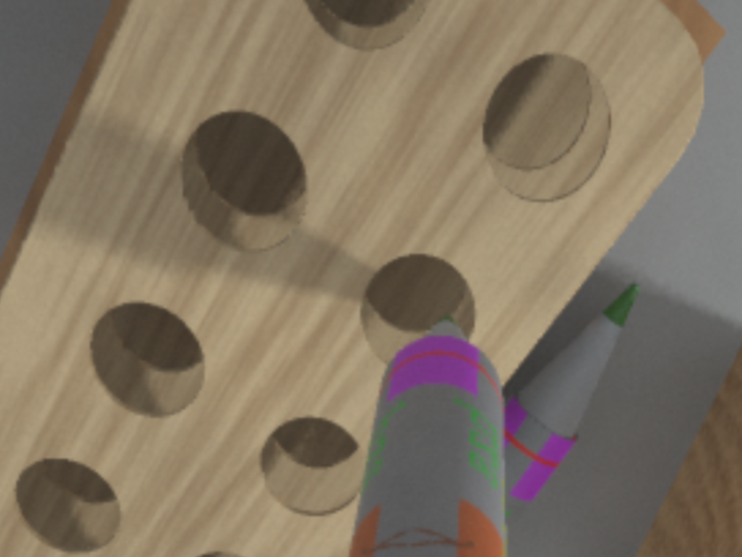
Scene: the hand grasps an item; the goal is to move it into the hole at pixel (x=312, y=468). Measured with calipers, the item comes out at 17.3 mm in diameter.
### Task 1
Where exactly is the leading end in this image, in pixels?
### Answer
(447, 320)
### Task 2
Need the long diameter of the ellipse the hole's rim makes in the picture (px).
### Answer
107 px
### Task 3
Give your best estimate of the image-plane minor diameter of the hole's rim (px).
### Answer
97 px
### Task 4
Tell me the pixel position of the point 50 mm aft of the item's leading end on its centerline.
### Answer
(435, 461)
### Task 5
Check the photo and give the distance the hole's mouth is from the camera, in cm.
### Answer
20.0 cm
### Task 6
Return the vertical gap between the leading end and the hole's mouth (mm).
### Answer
2 mm
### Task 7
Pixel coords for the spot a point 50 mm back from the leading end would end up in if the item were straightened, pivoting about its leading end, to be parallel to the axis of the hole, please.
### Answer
(469, 461)
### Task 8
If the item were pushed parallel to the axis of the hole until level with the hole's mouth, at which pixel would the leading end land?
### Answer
(446, 315)
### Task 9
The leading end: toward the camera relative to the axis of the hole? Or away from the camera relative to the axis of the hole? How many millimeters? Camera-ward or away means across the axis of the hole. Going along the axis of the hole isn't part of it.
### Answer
toward, 26 mm
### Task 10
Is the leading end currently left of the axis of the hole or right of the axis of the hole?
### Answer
right
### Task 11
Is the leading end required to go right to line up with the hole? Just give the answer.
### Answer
no
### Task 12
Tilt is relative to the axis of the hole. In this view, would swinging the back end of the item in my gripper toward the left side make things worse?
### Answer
Yes
